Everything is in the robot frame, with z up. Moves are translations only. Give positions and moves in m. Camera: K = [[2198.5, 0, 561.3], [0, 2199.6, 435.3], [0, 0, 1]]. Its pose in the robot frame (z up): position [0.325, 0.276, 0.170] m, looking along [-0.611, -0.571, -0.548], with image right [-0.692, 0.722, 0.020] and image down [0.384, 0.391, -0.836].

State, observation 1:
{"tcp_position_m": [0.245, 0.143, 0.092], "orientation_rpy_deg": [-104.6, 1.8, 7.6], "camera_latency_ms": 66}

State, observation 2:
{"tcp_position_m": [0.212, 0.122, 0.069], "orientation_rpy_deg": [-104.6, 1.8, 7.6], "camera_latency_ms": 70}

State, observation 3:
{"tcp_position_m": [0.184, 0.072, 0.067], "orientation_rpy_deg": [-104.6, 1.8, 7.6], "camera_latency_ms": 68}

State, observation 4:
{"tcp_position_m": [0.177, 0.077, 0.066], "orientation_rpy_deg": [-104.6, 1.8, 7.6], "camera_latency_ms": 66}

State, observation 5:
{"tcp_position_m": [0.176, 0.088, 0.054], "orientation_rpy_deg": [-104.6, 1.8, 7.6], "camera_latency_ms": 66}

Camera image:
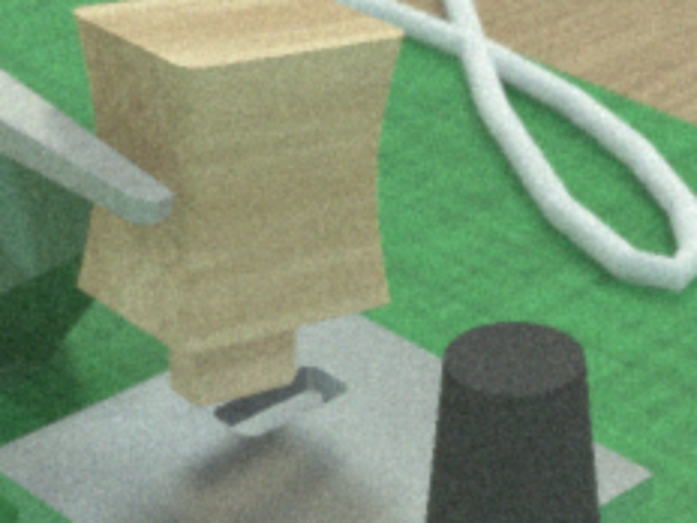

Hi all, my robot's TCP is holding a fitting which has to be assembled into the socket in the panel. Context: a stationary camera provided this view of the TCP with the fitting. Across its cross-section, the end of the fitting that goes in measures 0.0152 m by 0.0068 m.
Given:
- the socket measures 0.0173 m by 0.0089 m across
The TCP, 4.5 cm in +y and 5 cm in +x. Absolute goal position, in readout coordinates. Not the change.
[0.226, 0.133, 0.054]
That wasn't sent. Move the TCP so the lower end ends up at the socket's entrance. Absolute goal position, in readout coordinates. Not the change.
[0.169, 0.088, 0.049]
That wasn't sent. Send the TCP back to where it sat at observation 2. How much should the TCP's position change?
[0.036, 0.034, 0.015]
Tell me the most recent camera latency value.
66 ms
